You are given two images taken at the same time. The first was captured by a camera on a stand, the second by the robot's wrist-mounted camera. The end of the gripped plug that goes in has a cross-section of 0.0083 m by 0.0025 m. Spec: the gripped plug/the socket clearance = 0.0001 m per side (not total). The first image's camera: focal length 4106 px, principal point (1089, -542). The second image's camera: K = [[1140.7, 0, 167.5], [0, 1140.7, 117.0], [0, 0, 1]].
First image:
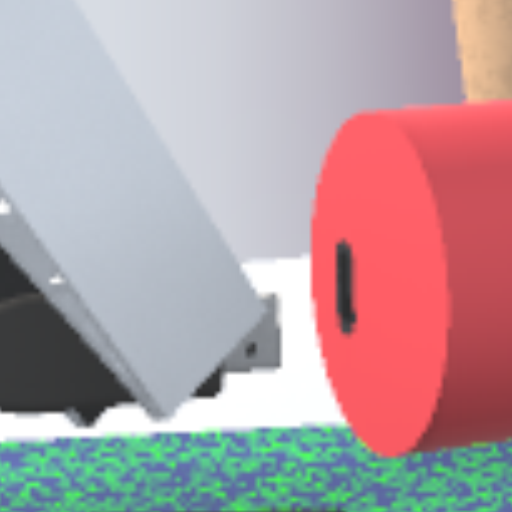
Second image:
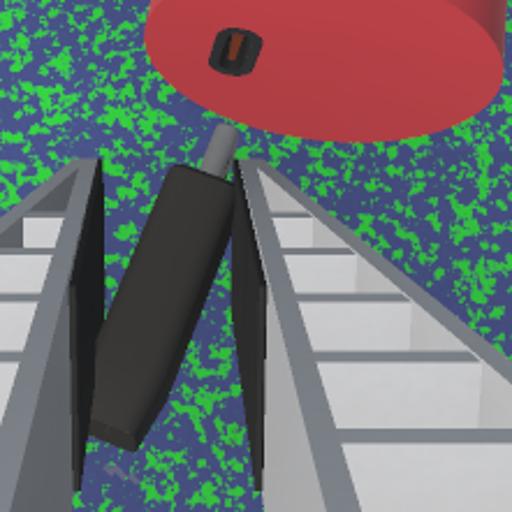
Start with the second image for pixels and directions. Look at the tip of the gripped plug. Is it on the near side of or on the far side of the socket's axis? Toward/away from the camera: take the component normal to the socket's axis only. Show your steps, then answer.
The second image: tip at (226, 139), socket at (235, 52)
The first image: tip at (278, 331), socket at (345, 287)
Let g be the gap along the axis, d the offset away from the second image's camera, and s the offset to the right in the second image
s ≈ 0.7 mm
In the second image it looks 9.4 mm out along the axis: 0.88 g + 0.48 d = 9.4
In the first image it looks 4.0 mm across the axis (down is positive): 1.0 d + 0.02 s = 4.0
Solving: g = 8.5 mm, d = 4.0 mm
So: far side
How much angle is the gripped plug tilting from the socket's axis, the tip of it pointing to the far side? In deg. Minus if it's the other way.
1
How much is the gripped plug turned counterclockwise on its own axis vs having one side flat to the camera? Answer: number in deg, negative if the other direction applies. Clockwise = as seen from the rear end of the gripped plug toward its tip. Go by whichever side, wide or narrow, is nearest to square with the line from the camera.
6
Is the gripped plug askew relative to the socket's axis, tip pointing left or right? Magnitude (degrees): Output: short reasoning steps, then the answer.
Tip at (226, 139)
30 mm back along its center line: (121, 397)
If it were straight, that would be at (180, 416)
The difference has a component of 60.8 px left
At about 10.24 px/mm, that's 60.8 / 10.24 = 5.9 mm
Its rear end leans asin(5.9 / 30) = 11° that way, so its tip points right
So: right, 11 deg
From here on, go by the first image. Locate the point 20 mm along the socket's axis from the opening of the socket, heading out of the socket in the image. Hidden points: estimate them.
(176, 306)
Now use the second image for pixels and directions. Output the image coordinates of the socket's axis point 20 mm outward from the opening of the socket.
(205, 223)
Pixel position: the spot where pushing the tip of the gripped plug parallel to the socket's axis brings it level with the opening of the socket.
(238, 70)
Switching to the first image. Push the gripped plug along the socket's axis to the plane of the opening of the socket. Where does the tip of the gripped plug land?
(350, 322)
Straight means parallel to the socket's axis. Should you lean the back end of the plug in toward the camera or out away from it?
toward
